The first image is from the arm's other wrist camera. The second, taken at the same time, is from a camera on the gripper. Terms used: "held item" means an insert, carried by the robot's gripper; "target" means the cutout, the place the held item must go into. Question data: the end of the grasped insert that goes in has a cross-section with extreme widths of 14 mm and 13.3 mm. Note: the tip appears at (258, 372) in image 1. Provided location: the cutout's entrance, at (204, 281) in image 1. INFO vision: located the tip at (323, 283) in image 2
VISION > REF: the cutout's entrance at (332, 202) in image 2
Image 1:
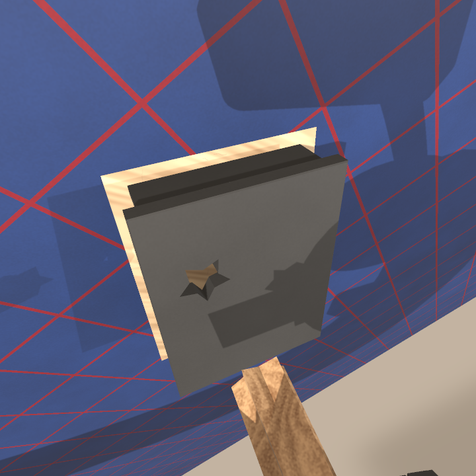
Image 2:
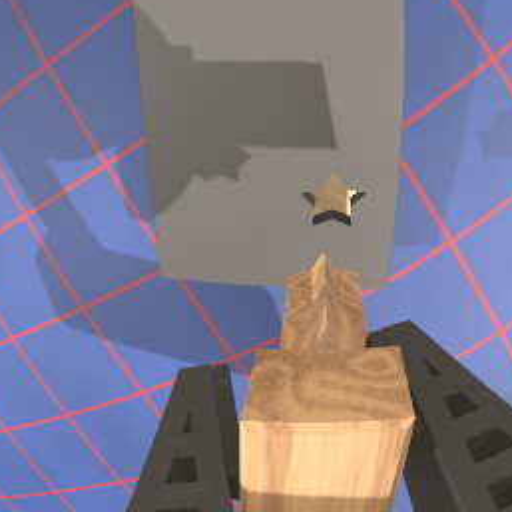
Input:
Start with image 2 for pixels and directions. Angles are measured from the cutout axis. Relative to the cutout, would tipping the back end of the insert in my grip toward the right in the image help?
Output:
No

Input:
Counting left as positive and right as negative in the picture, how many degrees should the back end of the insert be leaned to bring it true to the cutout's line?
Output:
3°

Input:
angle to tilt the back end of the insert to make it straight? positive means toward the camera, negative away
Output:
-10°

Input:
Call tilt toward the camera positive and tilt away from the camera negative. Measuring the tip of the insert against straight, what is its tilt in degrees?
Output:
-10°

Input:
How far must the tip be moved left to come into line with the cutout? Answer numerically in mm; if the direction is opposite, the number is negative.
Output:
-1
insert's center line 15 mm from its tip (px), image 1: (286, 438)
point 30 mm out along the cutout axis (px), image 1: (244, 358)
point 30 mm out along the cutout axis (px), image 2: (330, 269)
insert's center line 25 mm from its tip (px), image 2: (324, 351)
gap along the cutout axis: 35 mm
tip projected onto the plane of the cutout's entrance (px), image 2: (327, 202)
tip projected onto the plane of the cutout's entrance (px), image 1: (208, 280)
